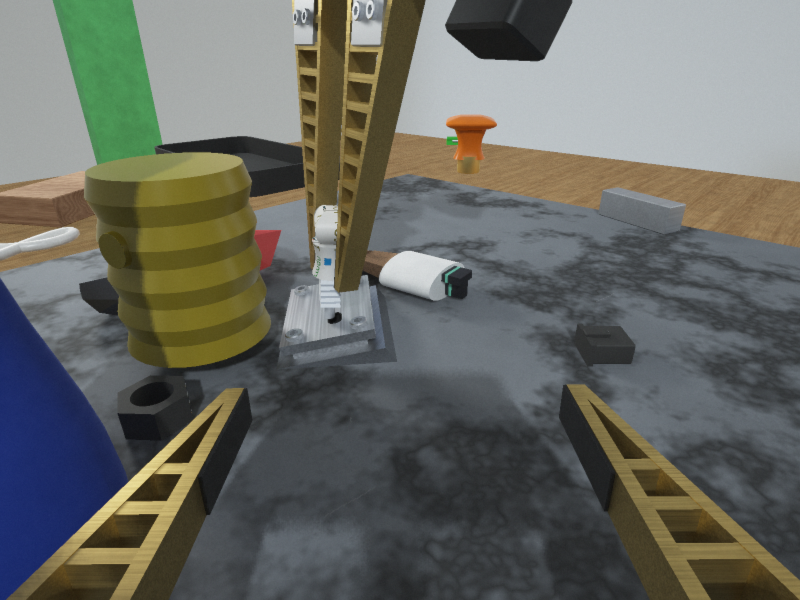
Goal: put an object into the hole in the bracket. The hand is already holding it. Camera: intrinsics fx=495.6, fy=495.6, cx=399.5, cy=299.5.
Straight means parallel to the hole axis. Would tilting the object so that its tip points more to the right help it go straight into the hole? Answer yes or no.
yes
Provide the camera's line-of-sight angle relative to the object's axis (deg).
61°
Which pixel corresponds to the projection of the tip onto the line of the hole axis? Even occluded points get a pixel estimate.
(333, 313)
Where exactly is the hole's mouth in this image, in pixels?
(334, 317)
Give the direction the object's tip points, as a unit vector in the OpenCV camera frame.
[-0.07, 0.88, 0.46]
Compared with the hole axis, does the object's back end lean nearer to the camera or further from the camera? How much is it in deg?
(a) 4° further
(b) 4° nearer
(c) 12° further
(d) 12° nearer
b
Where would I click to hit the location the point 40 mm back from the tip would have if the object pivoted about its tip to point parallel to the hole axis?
(304, 217)
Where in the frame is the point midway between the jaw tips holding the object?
(333, 278)
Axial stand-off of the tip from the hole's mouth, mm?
2.1 mm
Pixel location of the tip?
(329, 314)
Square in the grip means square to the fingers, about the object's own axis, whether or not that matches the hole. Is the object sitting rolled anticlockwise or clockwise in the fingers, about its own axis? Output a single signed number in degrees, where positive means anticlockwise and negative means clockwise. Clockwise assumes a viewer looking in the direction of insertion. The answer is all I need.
-21
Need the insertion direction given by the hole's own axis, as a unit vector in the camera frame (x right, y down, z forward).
[0.16, 0.88, 0.45]
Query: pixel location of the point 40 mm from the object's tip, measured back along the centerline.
(330, 216)
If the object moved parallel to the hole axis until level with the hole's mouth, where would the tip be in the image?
(330, 318)
